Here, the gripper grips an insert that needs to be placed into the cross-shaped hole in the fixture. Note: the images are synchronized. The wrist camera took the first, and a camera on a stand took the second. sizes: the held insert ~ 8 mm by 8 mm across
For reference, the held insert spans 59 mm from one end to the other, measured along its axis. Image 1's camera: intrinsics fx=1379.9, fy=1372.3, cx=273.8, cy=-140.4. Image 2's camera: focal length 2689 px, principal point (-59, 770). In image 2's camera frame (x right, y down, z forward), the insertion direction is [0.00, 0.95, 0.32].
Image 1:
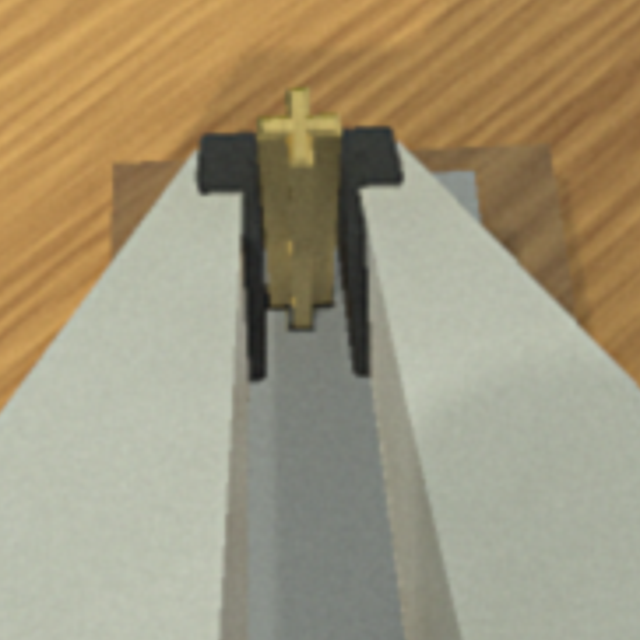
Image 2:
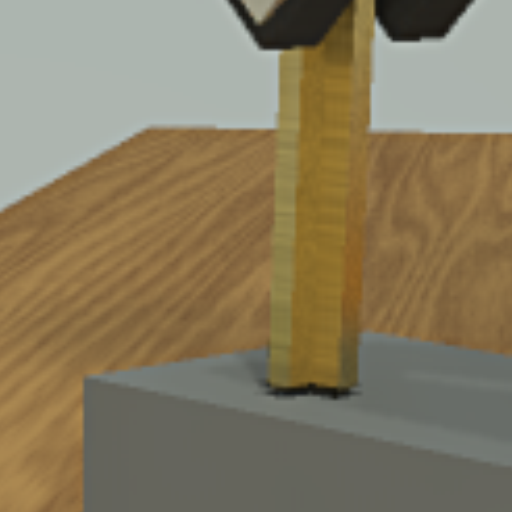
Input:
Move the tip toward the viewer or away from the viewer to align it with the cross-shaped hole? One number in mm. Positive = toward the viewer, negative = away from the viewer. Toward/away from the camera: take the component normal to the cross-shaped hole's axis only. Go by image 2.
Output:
-0.1
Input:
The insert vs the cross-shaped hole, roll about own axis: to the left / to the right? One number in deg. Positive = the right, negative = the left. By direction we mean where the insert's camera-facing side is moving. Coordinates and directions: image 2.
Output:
0
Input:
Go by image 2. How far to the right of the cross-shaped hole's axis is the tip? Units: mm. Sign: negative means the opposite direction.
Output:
0.3
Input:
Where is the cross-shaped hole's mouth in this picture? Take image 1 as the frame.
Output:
(299, 294)
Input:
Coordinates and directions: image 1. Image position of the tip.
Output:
(301, 296)
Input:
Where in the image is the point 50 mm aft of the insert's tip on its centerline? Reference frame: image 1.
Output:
(299, 158)
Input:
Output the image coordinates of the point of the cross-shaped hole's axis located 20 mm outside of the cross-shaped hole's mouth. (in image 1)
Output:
(299, 247)
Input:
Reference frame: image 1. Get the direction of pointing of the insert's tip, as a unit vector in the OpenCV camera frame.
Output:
[0.02, 0.55, 0.84]
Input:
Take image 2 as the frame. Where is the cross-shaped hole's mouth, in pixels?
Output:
(308, 387)
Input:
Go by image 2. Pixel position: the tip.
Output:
(311, 386)
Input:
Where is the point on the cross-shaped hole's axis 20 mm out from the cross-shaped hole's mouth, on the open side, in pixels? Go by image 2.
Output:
(318, 145)
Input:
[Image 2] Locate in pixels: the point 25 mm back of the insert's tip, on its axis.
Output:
(324, 80)
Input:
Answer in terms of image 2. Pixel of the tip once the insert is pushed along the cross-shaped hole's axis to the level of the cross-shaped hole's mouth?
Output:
(311, 388)
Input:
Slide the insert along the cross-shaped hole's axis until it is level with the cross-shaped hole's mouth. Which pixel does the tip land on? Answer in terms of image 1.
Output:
(301, 297)
